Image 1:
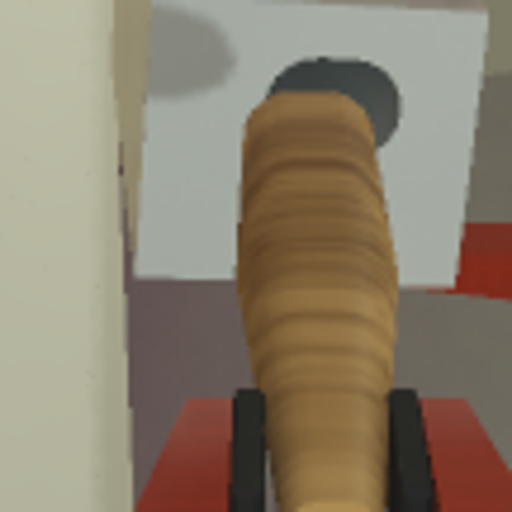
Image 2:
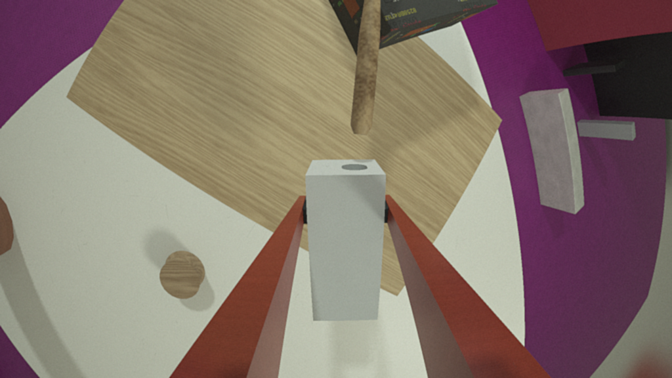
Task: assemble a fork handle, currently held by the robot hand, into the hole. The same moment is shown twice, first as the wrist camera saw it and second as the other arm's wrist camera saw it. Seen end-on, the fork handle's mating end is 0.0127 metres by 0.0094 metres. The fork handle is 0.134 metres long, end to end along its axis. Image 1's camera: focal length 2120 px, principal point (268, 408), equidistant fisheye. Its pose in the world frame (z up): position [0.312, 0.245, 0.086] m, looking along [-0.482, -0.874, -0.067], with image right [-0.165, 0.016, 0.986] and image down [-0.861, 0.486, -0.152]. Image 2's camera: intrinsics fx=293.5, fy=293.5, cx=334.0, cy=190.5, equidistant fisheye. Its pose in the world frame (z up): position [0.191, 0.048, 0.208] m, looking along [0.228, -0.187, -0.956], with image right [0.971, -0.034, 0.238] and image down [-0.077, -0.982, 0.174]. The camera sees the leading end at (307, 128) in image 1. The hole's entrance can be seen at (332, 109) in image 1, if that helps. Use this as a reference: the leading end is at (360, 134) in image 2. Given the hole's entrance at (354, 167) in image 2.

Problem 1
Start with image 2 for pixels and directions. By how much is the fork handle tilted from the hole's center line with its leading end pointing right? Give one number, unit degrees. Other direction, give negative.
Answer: -6
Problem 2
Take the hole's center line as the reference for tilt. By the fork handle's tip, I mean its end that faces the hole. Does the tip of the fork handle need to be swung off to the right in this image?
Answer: Yes.
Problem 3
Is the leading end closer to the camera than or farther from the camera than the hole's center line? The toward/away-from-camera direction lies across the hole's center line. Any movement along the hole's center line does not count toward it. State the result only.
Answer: Farther
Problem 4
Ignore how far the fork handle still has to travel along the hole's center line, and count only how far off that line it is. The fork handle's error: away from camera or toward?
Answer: Away from the camera.
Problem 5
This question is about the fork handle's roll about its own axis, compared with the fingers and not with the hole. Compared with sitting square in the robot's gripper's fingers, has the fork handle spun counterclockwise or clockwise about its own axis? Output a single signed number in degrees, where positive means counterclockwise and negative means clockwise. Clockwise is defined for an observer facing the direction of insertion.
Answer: 0
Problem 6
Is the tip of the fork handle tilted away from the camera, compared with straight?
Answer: No
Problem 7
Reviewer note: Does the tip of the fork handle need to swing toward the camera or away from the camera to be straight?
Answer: The tip needs to swing 7° away from the camera.
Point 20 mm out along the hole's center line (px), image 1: (359, 179)
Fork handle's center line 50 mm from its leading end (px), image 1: (317, 284)
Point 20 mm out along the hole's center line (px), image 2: (354, 122)
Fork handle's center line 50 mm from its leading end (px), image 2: (369, 32)
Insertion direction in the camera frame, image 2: [0.01, 0.96, 0.27]
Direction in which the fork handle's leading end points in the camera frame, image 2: [-0.10, 0.98, 0.16]
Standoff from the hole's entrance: 14.2 mm
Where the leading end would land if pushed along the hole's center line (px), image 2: (360, 165)
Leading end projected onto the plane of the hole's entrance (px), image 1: (291, 81)
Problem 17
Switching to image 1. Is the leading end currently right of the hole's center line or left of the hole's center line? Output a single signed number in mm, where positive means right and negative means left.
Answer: -3.1
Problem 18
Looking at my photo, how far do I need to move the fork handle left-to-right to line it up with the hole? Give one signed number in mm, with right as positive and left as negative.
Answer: +3.1 mm
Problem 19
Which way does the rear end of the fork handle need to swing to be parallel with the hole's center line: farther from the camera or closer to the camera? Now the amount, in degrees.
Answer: Farther, 8°
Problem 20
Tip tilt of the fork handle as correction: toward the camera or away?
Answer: As correction, the tip should be tilted 8° toward the camera.
